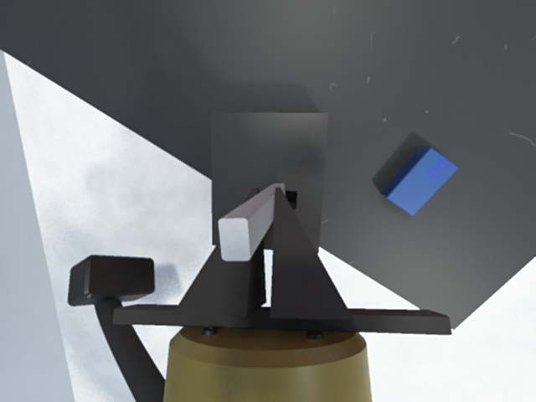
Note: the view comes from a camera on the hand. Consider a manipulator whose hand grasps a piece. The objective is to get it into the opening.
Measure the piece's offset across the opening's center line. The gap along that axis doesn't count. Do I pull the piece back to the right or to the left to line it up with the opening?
right
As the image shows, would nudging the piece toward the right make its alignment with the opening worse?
No
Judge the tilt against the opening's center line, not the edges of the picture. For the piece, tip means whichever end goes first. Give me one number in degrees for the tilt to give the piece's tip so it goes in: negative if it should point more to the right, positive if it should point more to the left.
+2°
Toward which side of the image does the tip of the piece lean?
Right
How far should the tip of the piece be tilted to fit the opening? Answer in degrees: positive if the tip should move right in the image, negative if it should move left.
-2°
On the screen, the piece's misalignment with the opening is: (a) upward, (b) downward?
(a) upward
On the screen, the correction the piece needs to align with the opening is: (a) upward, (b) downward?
(b) downward
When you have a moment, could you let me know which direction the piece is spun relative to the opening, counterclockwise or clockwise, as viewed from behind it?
Counterclockwise
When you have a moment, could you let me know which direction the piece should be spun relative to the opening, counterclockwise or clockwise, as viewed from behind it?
Clockwise
